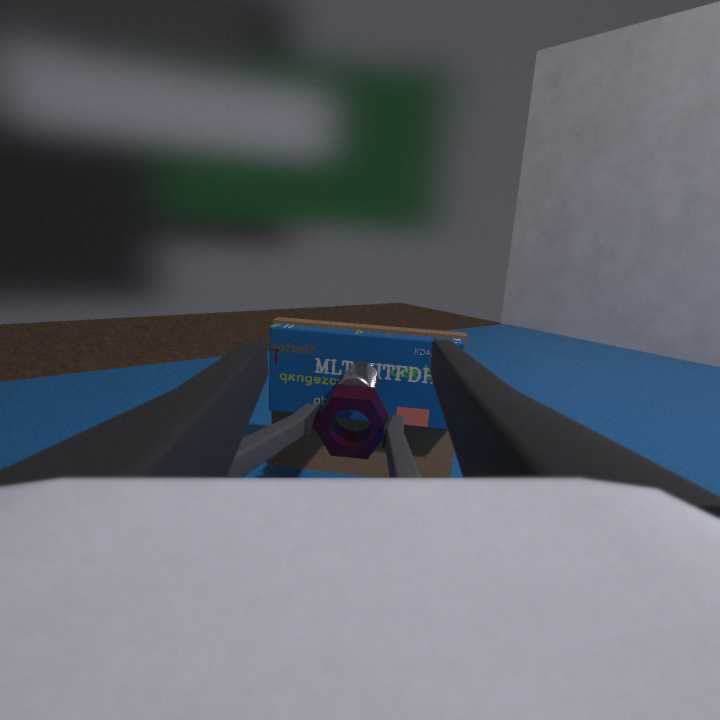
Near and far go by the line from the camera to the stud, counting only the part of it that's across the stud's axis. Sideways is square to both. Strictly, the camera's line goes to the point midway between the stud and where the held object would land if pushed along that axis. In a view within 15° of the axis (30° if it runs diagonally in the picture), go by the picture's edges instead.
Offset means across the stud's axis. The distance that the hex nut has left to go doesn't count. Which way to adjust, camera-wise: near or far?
Near.
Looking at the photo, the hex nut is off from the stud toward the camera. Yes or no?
No
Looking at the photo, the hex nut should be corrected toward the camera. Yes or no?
Yes
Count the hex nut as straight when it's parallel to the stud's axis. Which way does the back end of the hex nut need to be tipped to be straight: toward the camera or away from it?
The back end needs to be tipped toward the camera.
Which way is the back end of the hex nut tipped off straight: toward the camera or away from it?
The back end is tipped away from the camera.
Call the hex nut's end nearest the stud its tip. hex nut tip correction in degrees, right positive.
4
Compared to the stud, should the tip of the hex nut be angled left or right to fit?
Right.
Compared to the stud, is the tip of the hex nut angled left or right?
Left.
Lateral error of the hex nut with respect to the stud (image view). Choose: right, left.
Right
